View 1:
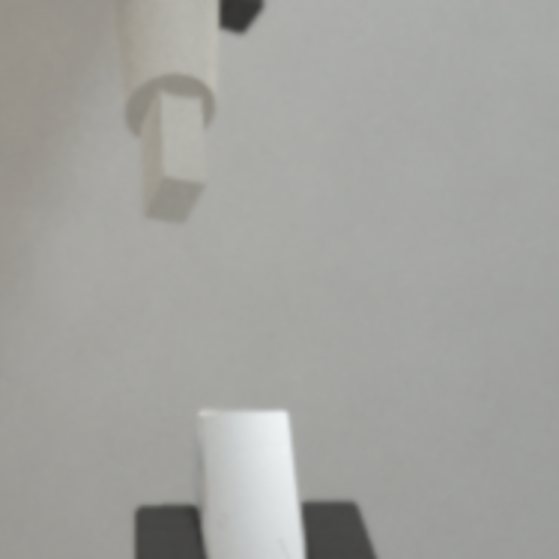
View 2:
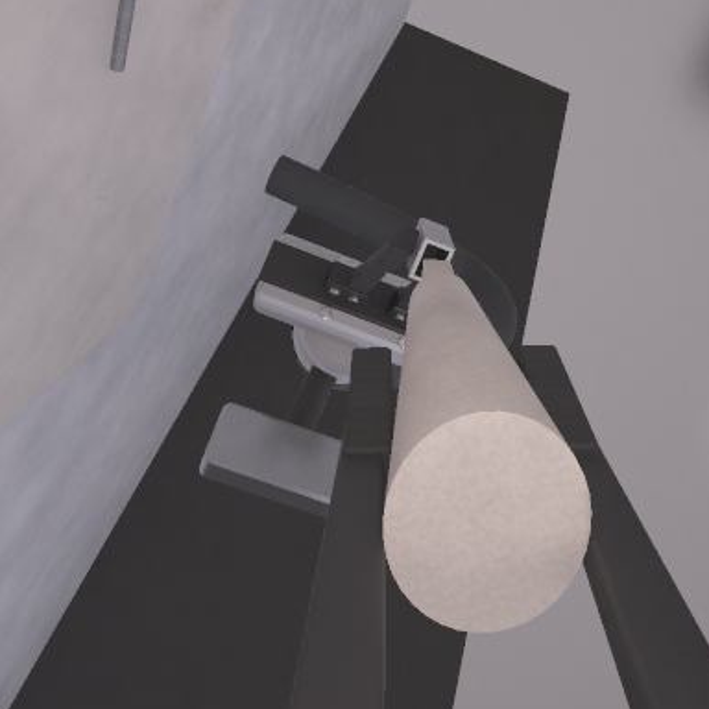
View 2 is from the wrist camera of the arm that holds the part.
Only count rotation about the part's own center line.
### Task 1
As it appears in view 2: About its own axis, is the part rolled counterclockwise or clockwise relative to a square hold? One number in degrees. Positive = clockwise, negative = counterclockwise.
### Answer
+5.1
